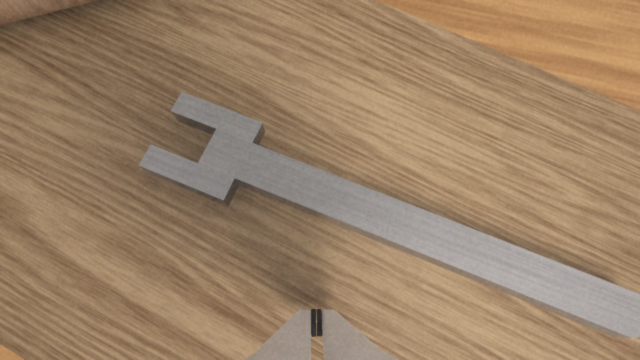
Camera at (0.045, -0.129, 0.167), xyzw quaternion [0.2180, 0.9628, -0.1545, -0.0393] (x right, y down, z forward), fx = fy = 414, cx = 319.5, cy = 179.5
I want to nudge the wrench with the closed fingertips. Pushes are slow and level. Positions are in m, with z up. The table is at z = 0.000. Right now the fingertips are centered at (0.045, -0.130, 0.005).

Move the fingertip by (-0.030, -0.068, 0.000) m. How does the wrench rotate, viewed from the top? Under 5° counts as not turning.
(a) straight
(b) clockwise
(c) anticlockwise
b

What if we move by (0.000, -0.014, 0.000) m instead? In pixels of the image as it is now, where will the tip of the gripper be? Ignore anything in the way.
(300, 279)

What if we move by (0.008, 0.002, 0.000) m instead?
(297, 328)
